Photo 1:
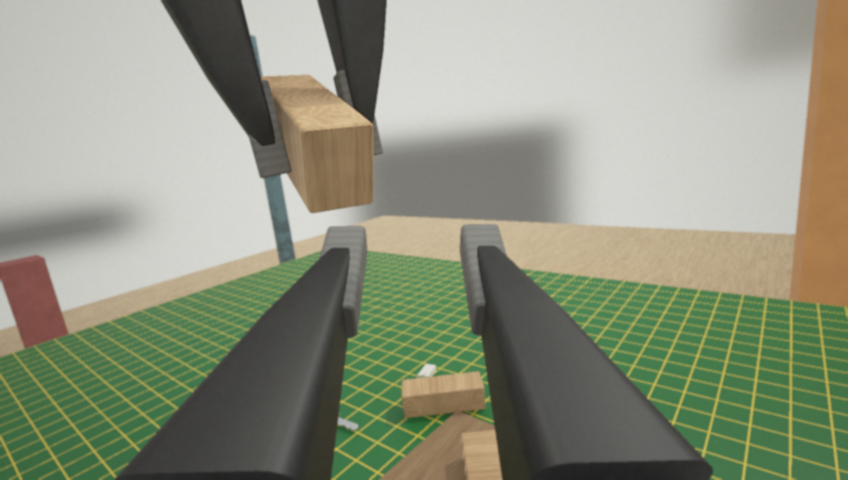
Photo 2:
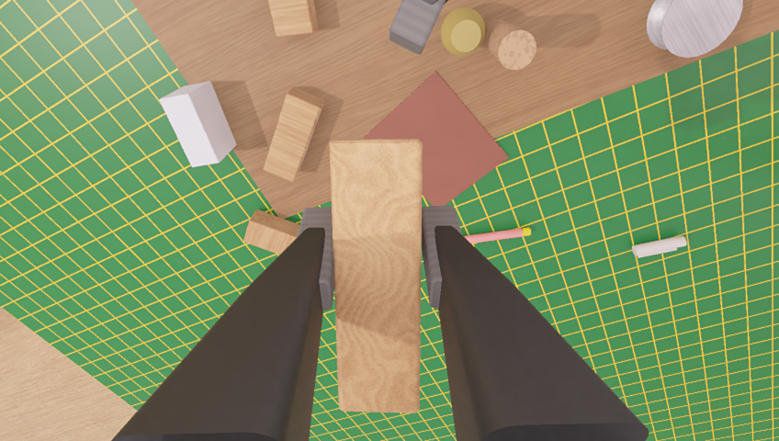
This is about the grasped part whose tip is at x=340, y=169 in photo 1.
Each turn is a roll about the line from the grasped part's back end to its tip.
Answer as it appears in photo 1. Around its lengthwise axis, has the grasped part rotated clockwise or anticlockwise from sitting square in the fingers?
clockwise
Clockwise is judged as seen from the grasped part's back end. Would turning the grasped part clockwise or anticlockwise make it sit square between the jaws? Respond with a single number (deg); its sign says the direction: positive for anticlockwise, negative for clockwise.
-4.4
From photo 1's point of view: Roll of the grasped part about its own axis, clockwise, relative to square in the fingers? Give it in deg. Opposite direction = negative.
4.4
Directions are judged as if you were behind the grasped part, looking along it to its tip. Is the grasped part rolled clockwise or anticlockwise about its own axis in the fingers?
anticlockwise
